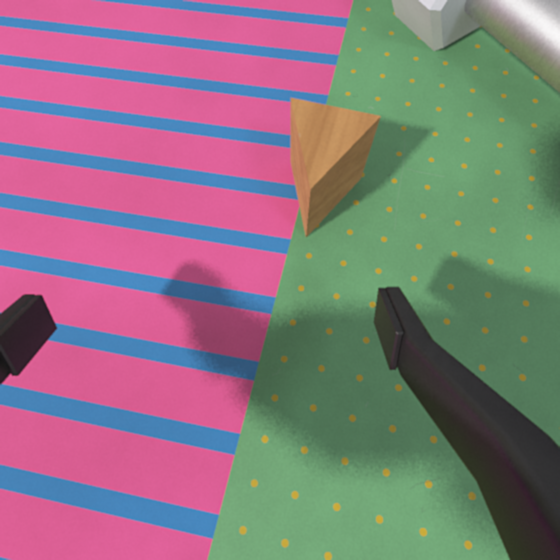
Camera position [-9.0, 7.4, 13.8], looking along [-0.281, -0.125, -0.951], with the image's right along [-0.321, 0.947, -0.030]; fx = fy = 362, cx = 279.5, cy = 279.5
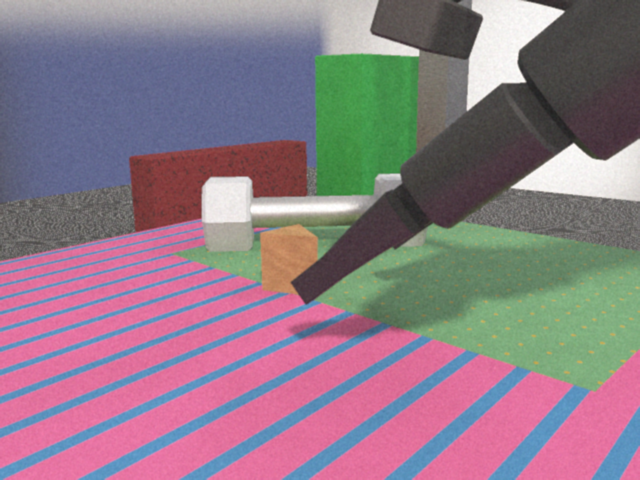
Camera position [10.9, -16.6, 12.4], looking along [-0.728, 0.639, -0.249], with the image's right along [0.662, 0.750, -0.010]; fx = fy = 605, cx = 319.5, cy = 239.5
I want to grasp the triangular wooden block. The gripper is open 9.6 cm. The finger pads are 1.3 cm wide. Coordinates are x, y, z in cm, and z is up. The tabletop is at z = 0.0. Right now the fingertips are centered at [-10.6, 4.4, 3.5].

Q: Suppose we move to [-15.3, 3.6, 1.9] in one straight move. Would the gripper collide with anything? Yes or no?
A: No

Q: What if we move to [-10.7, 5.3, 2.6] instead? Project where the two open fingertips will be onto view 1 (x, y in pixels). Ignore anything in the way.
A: [94, 322] and [396, 316]
